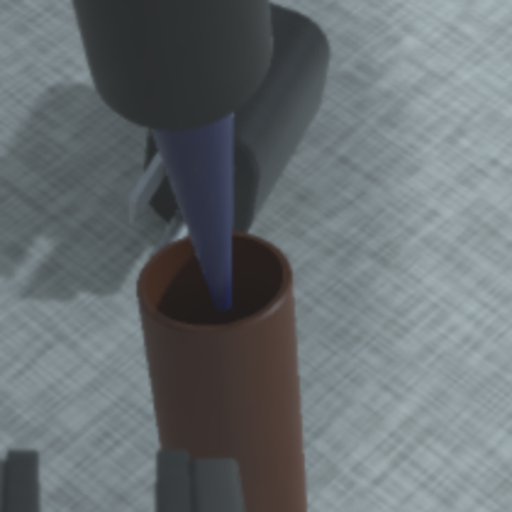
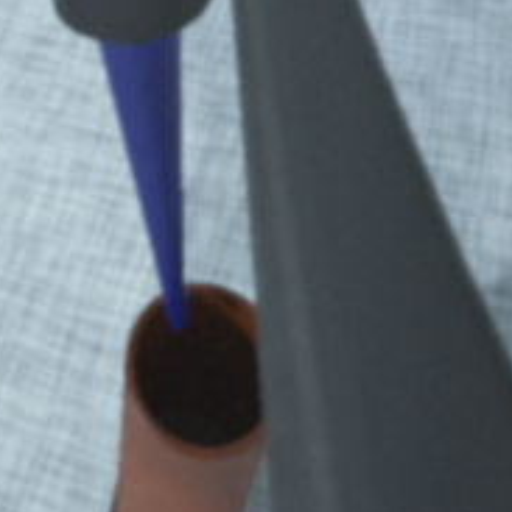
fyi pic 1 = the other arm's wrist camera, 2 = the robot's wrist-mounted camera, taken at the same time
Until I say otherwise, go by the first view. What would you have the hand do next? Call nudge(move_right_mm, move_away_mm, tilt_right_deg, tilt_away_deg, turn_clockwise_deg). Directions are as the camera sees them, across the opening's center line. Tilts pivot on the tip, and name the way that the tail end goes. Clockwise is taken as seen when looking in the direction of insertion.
nudge(-0.9, 5.8, 2, 21, 0)
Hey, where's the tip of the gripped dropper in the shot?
(223, 304)
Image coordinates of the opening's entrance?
(213, 278)
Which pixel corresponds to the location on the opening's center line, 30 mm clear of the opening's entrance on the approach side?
(192, 83)
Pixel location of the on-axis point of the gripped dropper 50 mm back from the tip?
(184, 74)
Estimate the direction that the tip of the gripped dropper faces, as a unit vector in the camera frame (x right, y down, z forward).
[0.15, 0.32, 0.94]
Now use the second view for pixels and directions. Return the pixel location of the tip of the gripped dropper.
(177, 322)
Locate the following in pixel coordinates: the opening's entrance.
(204, 365)
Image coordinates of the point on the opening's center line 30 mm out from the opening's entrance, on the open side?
(222, 275)
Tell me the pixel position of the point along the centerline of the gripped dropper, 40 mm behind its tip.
(145, 85)
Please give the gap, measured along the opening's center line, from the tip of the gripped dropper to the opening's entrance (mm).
0.5 mm
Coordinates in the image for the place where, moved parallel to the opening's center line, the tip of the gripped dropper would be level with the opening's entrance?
(177, 324)
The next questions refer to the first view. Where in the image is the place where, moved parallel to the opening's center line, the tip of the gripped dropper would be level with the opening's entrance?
(223, 307)
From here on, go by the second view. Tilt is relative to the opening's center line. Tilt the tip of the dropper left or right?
Left
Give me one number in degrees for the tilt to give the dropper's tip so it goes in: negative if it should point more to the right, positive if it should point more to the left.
+12°
